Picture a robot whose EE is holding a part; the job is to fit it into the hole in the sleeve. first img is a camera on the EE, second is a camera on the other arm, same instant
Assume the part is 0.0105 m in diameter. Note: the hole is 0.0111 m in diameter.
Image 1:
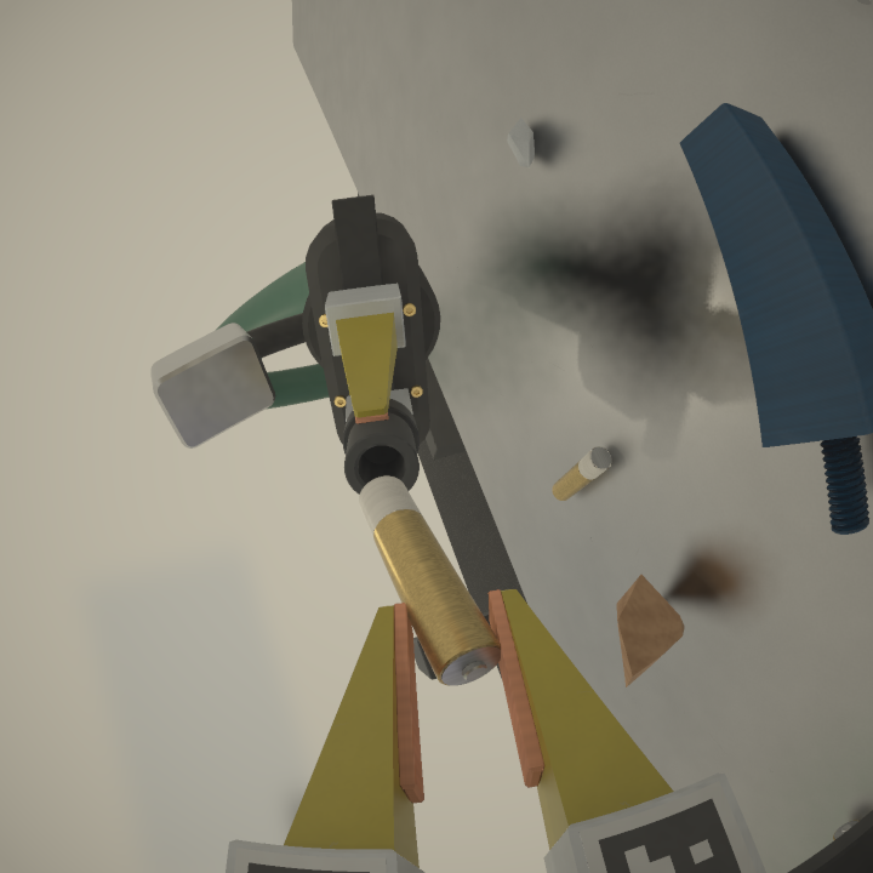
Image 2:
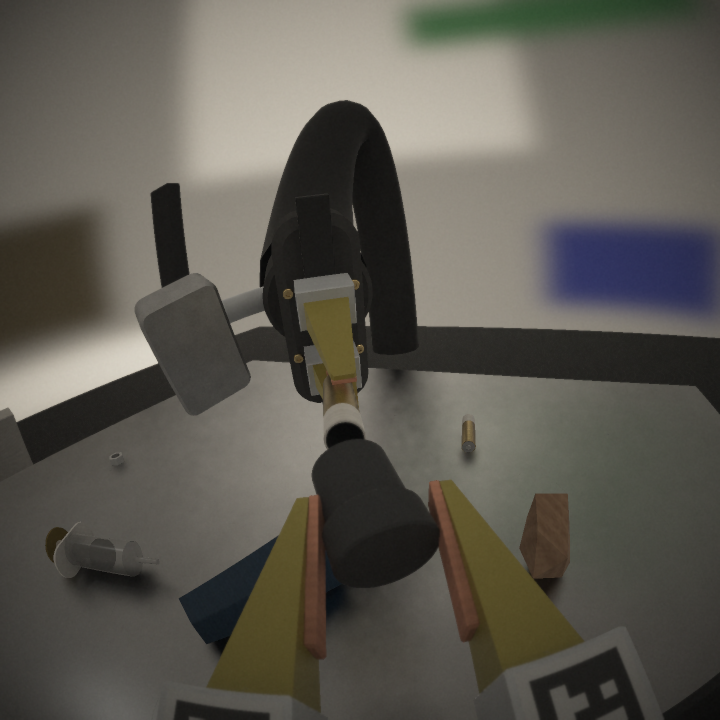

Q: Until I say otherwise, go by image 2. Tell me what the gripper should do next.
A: Tilt the part's rear end 7° to the left and 16° toward the viewer, pivoting on its leading end. Shift the part 2 mm to the left. Then push it straight in.
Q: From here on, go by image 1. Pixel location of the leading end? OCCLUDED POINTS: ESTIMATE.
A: (382, 495)
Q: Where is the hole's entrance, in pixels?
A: (381, 469)
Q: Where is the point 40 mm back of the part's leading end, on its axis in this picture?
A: (461, 646)
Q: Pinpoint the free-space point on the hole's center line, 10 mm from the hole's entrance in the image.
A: (382, 488)
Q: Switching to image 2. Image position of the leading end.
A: (345, 439)
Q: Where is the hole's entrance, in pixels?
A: (349, 468)
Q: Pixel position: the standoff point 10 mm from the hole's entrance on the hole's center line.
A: (338, 441)
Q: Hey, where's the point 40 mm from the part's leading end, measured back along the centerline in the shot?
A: (338, 389)
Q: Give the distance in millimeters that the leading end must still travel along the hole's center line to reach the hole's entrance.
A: 10 mm
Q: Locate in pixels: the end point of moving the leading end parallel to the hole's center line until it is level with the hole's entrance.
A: (356, 465)
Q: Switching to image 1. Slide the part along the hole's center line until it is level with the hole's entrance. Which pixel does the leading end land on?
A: (381, 476)
